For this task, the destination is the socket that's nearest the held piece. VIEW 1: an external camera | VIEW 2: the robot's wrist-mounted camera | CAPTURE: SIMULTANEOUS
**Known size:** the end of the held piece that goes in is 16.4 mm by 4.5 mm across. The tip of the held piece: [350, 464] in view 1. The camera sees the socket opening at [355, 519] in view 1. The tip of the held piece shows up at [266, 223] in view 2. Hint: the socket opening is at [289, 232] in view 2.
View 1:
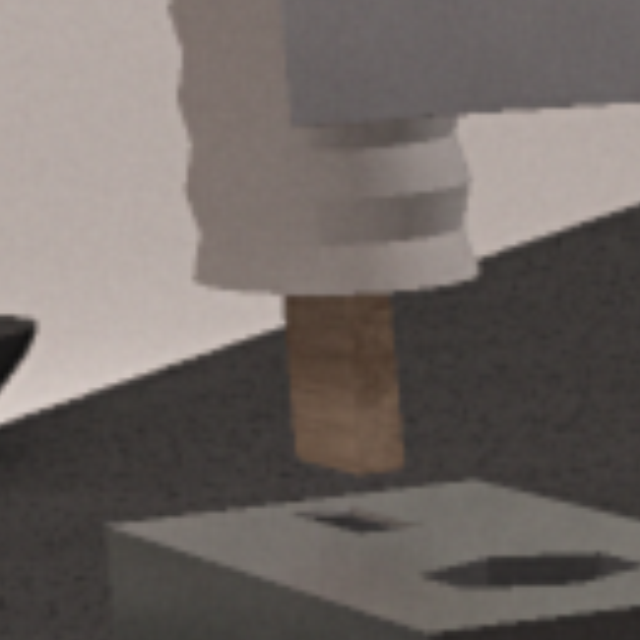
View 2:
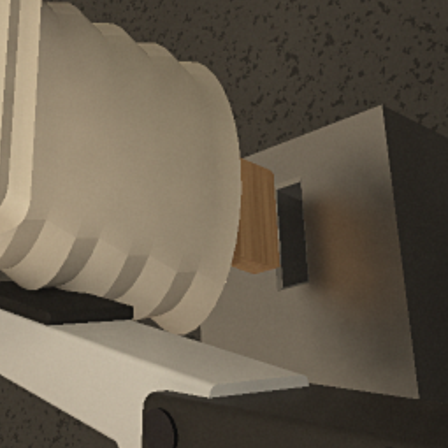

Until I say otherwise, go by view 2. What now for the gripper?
It's lined up and straight, so push it straight in.
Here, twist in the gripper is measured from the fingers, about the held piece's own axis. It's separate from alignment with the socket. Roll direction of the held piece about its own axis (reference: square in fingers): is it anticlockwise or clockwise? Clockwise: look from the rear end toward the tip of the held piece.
Anticlockwise
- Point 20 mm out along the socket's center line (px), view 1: [338, 311]
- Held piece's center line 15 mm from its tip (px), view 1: [336, 307]
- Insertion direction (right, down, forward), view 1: [0.09, 0.99, 0.08]
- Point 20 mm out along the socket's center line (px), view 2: [199, 197]
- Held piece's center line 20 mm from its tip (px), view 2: [172, 187]
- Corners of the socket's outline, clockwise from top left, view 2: [273, 188], [297, 180], [305, 279], [280, 286]
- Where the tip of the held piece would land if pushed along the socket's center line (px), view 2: [288, 232]
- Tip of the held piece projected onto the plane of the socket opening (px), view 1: [354, 519]
